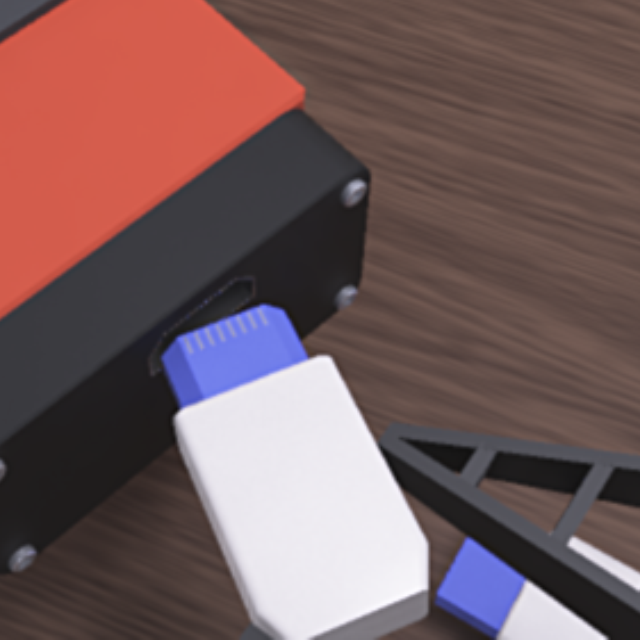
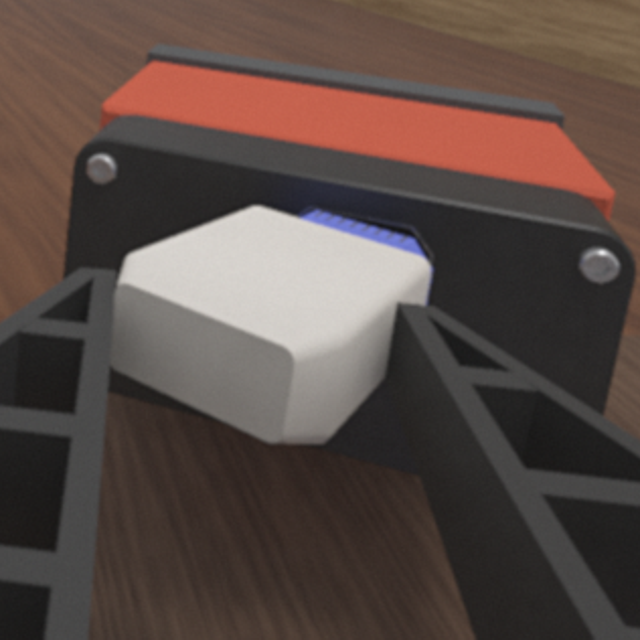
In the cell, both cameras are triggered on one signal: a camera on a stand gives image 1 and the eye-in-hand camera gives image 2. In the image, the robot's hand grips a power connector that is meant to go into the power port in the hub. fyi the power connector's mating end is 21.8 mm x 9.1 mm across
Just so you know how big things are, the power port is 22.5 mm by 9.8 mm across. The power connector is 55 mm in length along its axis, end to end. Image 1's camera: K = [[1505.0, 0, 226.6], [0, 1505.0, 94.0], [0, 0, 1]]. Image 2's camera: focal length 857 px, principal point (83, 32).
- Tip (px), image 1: (222, 335)
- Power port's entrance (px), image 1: (202, 320)
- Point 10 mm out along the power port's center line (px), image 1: (241, 360)
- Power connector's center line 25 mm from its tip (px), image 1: (281, 459)
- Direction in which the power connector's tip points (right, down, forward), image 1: [-0.36, -0.67, 0.65]
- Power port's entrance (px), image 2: (355, 246)
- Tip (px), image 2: (359, 252)
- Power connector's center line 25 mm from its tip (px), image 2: (299, 290)
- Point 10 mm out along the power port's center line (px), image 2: (355, 272)
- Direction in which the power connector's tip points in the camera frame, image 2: [0.58, 0.01, 0.81]
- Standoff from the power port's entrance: 0.0049 m
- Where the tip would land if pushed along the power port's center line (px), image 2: (359, 240)
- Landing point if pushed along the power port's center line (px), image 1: (203, 315)
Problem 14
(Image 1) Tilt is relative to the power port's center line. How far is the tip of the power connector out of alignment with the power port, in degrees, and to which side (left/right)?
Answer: 16 degrees, right
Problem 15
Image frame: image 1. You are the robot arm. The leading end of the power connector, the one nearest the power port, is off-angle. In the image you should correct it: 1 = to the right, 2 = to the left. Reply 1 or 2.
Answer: 2
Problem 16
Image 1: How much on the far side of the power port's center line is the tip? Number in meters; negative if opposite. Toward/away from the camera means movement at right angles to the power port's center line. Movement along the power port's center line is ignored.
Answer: -0.0011
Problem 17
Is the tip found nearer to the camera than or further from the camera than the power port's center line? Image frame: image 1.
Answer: Nearer
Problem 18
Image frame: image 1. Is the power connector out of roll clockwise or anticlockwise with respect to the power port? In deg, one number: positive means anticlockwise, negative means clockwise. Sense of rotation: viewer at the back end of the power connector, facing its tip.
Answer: 0
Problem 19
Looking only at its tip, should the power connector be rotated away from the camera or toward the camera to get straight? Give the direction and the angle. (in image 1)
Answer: Toward the camera, 12°
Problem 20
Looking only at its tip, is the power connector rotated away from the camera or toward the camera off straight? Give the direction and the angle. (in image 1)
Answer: Away from the camera, 12°
